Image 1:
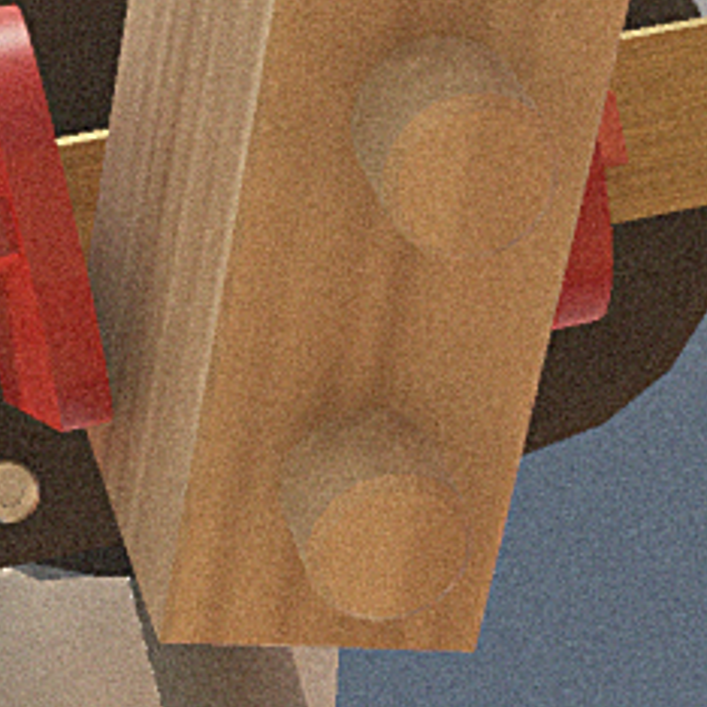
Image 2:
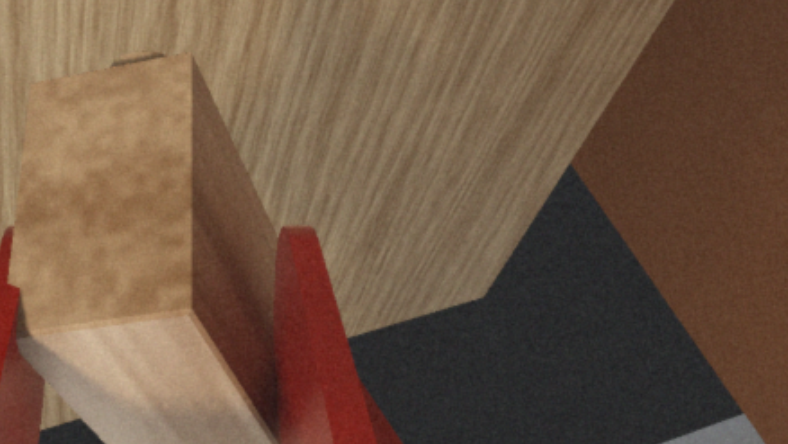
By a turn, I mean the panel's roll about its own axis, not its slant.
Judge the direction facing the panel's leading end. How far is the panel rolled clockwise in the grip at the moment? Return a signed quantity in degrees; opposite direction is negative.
18.2
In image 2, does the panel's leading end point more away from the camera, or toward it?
away
